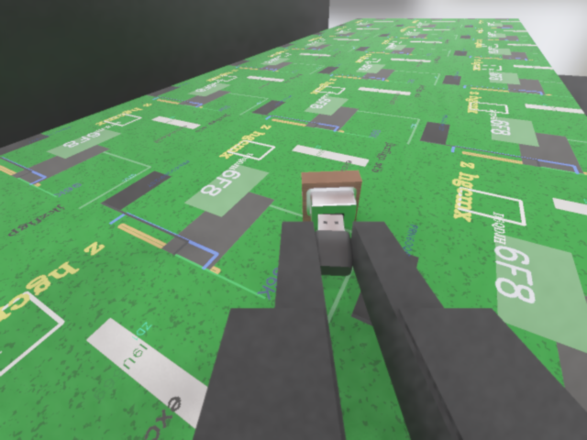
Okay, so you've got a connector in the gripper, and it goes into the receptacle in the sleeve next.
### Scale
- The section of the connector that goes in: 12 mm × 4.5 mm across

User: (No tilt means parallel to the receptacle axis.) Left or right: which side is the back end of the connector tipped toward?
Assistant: Left
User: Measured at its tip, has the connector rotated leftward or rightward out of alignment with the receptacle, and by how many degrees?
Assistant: Rightward, 3°
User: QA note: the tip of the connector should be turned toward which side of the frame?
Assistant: Left
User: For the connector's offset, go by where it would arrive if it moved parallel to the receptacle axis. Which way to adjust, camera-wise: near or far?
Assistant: Far.
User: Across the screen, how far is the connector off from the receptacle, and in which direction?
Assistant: 1.8 mm to the left
